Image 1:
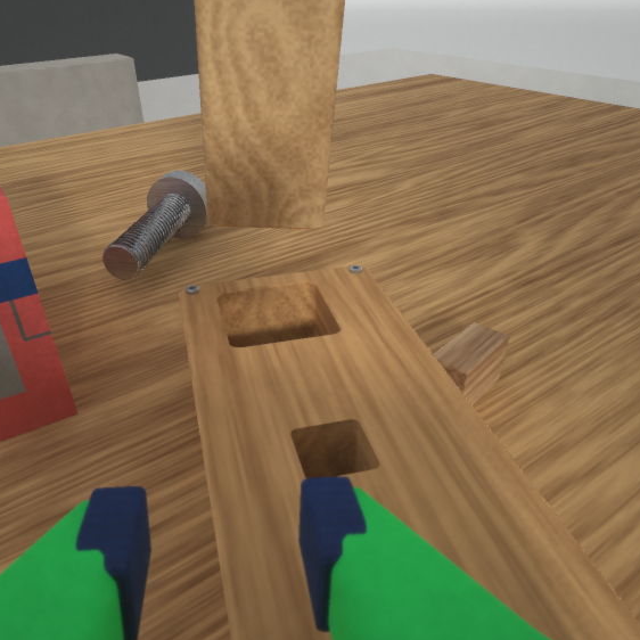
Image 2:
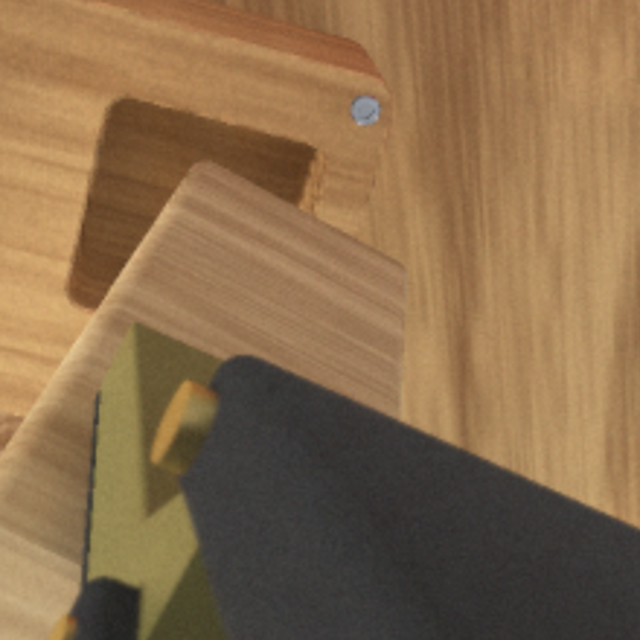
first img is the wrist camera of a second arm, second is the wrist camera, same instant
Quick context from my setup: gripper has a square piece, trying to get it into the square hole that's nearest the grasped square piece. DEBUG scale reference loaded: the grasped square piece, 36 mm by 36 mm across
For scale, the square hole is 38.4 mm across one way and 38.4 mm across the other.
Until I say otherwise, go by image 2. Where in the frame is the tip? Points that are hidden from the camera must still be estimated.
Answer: (252, 312)
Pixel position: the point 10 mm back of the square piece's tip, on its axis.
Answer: (244, 335)
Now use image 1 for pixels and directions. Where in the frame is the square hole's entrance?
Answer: (275, 311)
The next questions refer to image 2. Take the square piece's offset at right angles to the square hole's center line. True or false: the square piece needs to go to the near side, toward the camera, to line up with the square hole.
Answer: True
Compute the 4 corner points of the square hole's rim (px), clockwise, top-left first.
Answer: (111, 93), (331, 151), (271, 354), (63, 304)
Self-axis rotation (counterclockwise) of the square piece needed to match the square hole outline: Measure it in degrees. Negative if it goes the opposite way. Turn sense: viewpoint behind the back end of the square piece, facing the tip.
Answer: 11.9
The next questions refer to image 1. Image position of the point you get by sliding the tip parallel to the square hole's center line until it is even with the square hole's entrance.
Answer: (270, 298)
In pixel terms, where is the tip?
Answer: (266, 201)
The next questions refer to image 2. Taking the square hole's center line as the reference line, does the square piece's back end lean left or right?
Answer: left
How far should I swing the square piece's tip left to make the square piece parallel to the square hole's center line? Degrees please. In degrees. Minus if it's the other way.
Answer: 8.3
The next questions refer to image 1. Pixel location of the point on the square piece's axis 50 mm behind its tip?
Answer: (269, 27)
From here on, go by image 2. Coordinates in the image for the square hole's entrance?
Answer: (194, 229)
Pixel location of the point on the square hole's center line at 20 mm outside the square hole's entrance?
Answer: (193, 264)
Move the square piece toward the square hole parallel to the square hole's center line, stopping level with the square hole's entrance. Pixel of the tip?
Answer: (246, 242)
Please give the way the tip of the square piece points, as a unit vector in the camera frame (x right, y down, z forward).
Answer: [0.11, -0.41, 0.90]
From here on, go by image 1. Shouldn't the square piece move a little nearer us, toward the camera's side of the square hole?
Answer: Yes
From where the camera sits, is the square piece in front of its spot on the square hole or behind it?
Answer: behind
